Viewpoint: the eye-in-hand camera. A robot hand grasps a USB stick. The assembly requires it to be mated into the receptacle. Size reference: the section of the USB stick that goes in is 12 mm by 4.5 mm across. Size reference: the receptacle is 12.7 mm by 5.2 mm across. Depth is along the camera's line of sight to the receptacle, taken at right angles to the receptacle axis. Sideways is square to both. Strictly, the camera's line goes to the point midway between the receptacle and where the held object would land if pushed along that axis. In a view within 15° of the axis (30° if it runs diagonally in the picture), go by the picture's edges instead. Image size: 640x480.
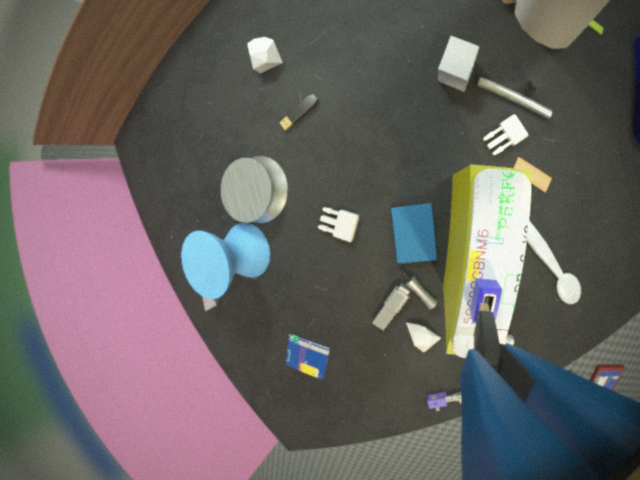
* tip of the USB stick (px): [481, 313]
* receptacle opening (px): [487, 307]
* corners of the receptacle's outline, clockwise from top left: [485, 295], [494, 296], [489, 318], [480, 317]
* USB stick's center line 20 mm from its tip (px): [484, 332]
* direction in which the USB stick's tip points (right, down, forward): [0.45, -0.15, 0.88]
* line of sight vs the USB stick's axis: 25 degrees
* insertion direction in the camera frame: [0.38, -0.16, 0.91]
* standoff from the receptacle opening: 0.3 mm
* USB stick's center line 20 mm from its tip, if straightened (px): [487, 332]
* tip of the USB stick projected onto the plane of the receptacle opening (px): [481, 313]
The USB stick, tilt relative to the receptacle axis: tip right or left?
right
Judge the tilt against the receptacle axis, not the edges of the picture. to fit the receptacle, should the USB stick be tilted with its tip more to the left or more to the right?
left
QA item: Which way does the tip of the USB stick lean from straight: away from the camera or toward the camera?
The tip leans 2° away from the camera.
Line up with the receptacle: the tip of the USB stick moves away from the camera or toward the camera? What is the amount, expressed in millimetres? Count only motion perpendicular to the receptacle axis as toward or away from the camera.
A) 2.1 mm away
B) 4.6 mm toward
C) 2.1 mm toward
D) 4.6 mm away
C
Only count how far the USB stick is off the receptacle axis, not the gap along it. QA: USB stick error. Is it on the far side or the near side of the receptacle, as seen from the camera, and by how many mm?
Far side, 2.1 mm
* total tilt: 5 degrees
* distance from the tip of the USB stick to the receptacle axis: 4.6 mm
